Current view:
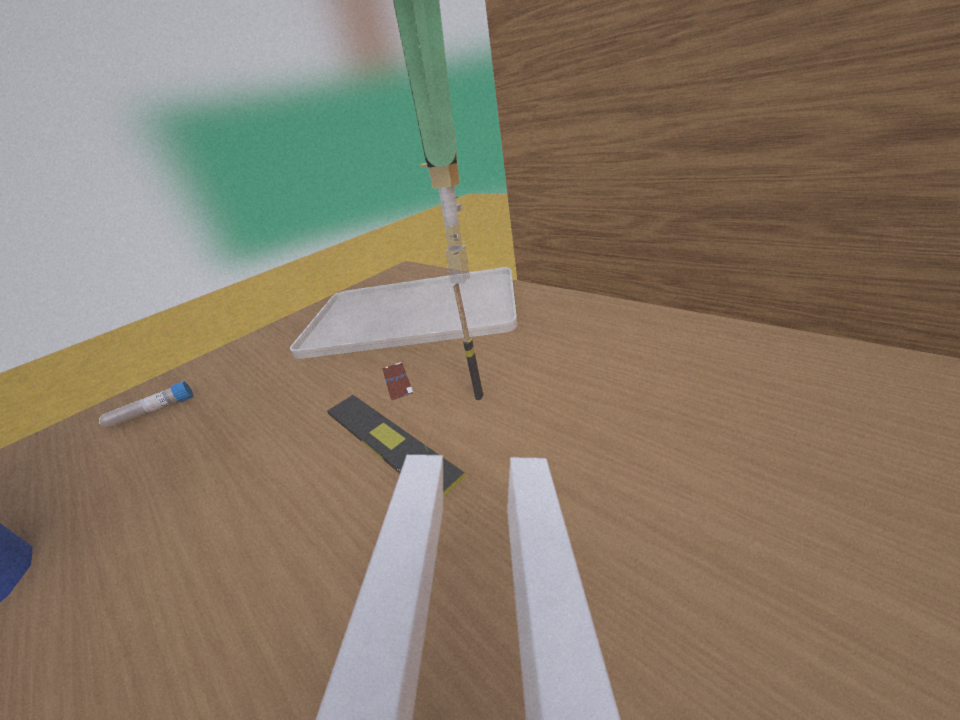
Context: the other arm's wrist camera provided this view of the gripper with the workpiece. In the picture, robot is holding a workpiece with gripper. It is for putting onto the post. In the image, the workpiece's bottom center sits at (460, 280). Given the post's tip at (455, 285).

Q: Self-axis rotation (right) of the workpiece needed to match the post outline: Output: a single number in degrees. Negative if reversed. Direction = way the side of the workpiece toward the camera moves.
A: -2
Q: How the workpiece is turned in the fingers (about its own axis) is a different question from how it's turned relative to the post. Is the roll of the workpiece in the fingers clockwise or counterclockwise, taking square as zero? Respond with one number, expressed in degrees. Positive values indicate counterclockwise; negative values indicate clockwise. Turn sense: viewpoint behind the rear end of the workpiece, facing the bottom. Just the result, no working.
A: -30
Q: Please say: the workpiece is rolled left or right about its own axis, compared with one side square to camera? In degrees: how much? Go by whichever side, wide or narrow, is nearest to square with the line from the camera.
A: 26 deg left
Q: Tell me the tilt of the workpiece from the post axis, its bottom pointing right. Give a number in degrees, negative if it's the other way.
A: -3
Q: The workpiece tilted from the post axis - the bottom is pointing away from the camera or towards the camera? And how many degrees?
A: 5 deg towards
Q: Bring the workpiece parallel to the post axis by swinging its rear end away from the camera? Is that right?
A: no
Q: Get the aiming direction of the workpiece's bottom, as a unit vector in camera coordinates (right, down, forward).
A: [0.12, 0.87, 0.47]
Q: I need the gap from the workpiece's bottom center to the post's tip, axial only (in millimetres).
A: 1.9
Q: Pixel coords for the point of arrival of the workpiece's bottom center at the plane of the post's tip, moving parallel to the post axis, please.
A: (461, 283)
